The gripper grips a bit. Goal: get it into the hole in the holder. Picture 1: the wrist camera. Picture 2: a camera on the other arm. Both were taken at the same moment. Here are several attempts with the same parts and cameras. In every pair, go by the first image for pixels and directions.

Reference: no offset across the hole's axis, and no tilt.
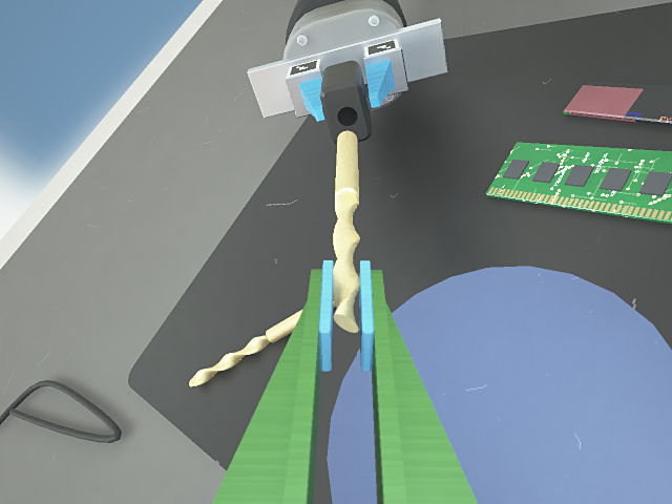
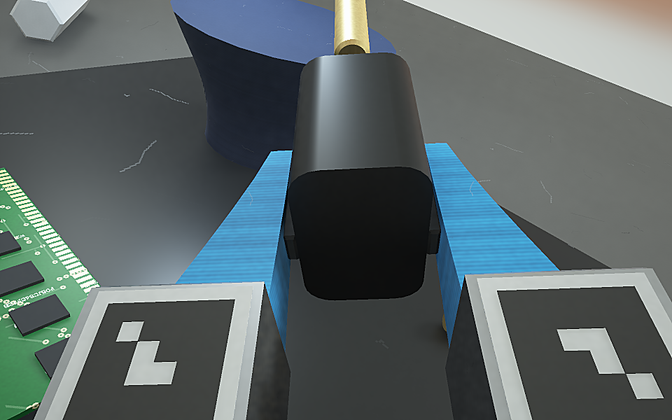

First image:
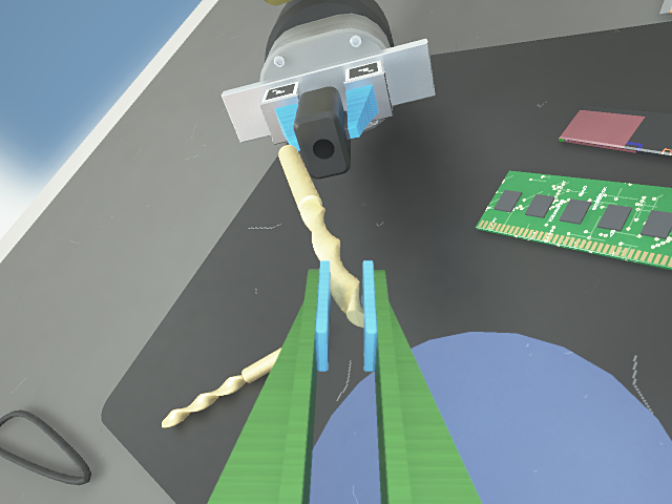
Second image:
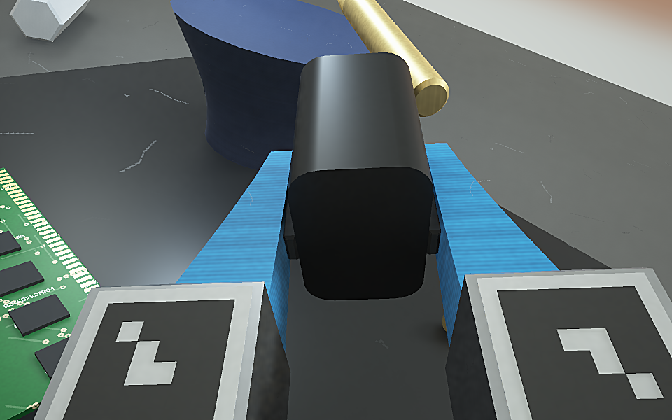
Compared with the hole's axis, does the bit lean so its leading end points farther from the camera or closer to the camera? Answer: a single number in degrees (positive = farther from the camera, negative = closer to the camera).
+6

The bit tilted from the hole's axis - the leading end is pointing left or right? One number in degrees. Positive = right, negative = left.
-14

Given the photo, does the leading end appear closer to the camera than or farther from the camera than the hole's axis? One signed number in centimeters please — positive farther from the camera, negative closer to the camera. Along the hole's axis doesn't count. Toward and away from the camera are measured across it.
+0.33

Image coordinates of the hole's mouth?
(323, 149)

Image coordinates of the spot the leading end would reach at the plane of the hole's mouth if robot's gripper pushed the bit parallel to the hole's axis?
(288, 151)

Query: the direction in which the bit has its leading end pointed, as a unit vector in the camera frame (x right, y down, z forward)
[-0.25, -0.55, 0.80]

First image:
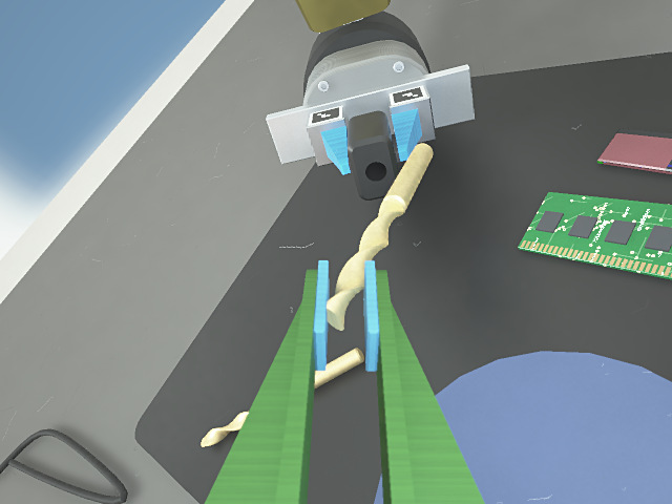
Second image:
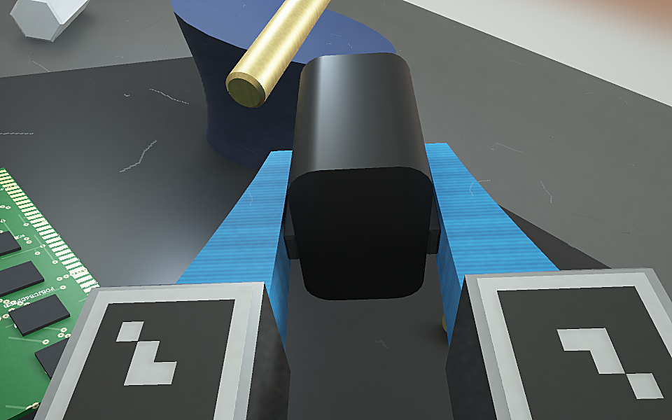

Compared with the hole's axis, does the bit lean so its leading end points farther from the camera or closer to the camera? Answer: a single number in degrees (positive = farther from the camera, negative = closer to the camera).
+5

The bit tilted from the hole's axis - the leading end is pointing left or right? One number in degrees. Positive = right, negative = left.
+18

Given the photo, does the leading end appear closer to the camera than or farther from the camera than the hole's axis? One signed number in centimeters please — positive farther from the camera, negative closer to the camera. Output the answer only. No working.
-0.49

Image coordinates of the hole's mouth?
(376, 171)

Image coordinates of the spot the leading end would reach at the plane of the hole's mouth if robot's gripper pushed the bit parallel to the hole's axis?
(422, 149)

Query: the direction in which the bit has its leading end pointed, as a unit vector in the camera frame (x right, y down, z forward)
[0.33, -0.55, 0.77]
